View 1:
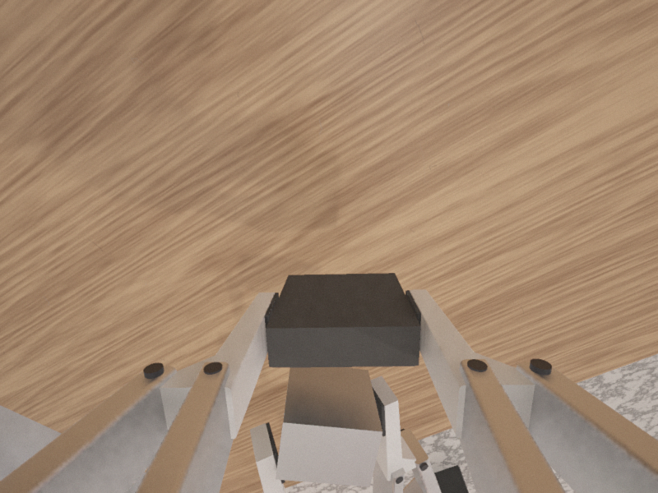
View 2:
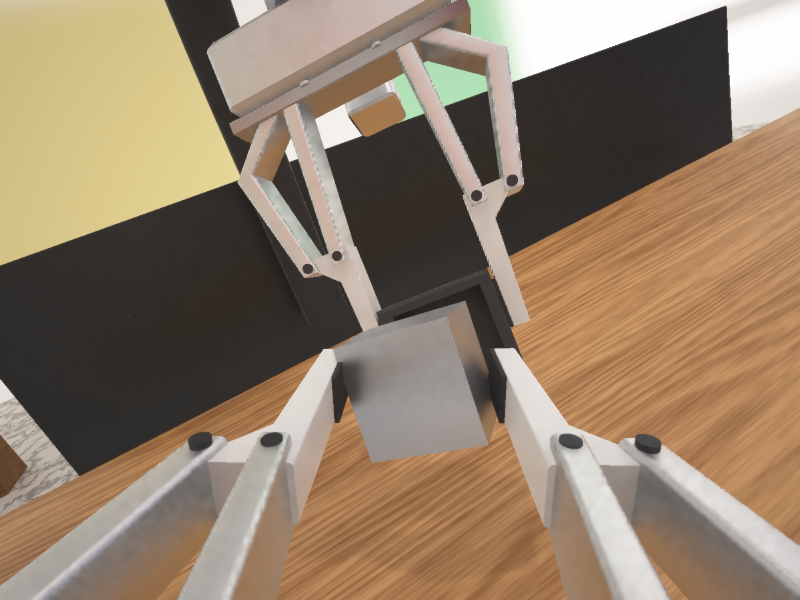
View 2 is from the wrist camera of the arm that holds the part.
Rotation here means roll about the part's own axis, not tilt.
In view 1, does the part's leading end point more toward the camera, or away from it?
toward
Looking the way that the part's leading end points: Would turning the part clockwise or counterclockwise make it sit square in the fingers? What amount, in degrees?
clockwise, 19 deg
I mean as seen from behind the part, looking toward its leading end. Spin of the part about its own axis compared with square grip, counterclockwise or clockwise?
counterclockwise
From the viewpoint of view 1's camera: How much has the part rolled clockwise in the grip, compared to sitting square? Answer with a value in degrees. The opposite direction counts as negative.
19
